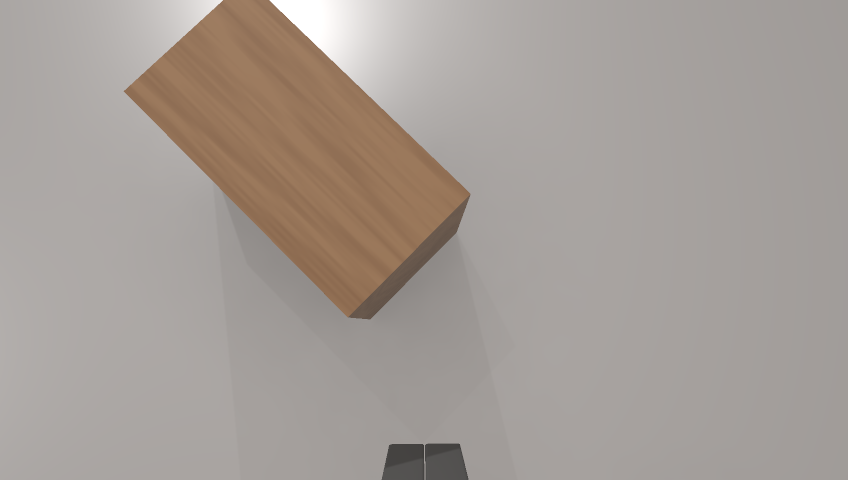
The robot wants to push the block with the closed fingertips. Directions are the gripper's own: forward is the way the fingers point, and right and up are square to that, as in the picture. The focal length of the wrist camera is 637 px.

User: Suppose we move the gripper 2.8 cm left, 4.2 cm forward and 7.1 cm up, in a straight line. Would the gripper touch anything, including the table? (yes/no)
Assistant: yes

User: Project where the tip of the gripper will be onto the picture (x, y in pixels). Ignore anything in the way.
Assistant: [287, 72]
